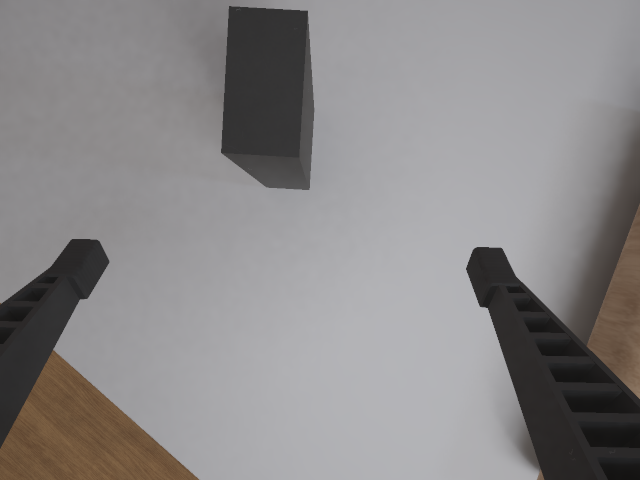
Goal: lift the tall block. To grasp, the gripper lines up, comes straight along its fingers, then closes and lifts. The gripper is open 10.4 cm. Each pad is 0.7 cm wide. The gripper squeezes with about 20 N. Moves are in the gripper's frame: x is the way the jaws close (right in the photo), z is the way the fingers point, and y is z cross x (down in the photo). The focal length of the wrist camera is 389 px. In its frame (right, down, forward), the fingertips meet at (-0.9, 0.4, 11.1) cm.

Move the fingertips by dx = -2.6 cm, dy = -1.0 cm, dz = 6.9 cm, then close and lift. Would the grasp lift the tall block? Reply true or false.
true
